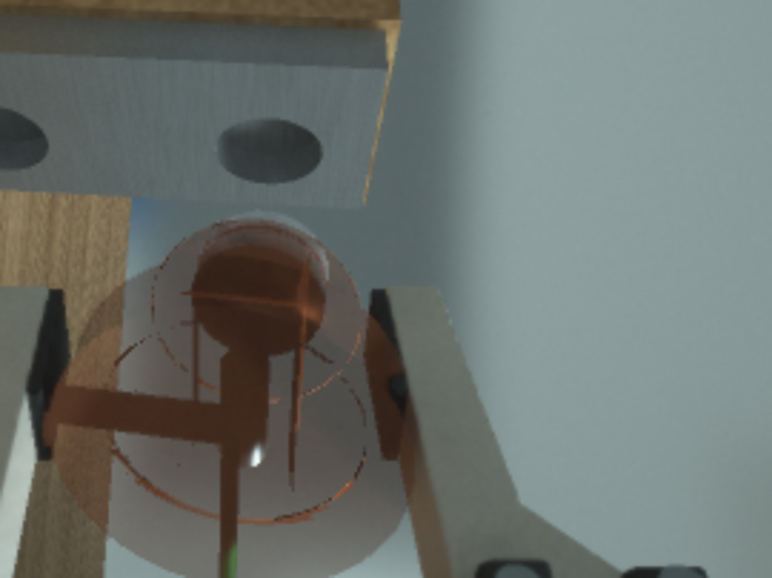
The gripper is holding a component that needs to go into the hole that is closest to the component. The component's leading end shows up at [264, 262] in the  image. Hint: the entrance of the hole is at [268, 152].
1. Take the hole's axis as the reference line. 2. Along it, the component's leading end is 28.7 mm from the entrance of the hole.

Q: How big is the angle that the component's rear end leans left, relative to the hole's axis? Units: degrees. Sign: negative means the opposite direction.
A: 5
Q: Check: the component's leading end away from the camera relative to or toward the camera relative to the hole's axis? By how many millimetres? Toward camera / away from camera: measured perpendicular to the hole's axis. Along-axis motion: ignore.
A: toward, 9.2 mm
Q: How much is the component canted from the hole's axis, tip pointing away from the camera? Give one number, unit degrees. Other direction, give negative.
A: 25
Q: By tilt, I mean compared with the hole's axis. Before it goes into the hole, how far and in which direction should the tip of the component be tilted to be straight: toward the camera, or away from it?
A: 25° toward the camera
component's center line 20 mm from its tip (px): [248, 345]
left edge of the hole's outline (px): [214, 150]
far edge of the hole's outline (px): [267, 183]
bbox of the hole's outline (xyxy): [215, 118, 322, 183]
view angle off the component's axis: 35 degrees
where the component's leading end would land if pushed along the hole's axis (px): [270, 121]
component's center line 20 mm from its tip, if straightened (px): [259, 385]
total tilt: 26 degrees
